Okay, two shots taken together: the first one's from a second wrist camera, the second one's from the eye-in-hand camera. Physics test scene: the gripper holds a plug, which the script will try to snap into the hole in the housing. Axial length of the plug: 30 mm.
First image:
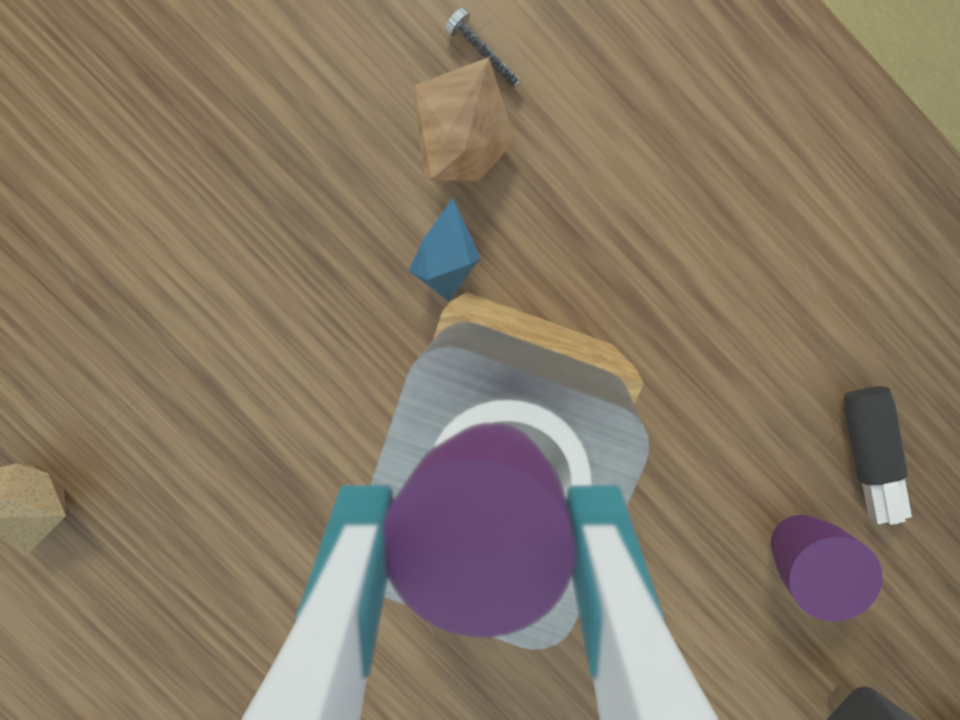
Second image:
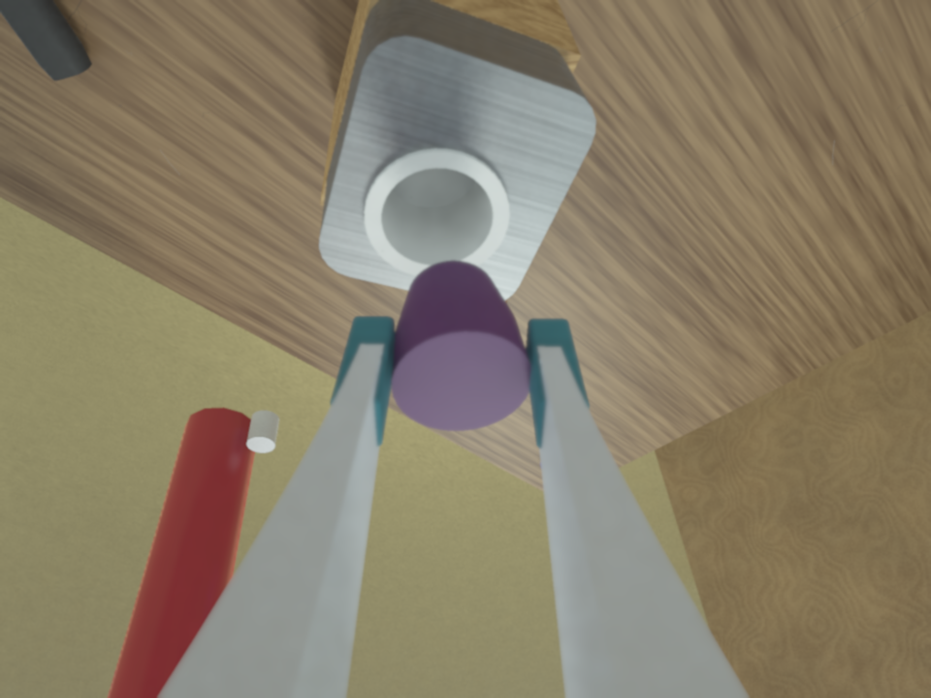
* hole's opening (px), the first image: (508, 481)
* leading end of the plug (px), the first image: (492, 474)
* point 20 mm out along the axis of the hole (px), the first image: (502, 521)
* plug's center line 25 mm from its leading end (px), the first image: (479, 535)
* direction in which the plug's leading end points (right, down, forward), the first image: [0.10, -0.22, 0.97]
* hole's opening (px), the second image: (437, 219)
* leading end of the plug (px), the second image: (451, 296)
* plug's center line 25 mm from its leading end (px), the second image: (460, 368)
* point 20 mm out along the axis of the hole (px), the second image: (442, 265)
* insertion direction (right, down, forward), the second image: [-0.09, -0.68, 0.73]
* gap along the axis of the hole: 20 mm
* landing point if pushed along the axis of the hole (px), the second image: (446, 250)
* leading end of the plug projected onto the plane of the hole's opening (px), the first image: (498, 440)
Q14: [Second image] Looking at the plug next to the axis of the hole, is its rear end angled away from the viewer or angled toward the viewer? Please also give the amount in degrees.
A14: 0 degrees
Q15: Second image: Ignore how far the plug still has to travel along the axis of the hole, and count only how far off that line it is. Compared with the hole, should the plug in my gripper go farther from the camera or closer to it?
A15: It should go closer to the camera.
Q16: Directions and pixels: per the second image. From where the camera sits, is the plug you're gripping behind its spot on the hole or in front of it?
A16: Behind
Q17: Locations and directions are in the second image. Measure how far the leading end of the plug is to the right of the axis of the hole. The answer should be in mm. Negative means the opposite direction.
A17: 1
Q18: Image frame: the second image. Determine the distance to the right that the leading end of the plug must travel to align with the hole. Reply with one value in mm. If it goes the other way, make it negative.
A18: -1
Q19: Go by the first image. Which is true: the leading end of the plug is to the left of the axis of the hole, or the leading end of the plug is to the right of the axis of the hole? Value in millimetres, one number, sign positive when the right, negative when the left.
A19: -4
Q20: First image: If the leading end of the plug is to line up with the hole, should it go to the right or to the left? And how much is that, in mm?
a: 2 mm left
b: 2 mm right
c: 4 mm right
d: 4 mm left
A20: c
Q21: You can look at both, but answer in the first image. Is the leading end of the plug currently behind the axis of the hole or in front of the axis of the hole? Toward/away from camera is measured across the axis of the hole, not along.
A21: in front
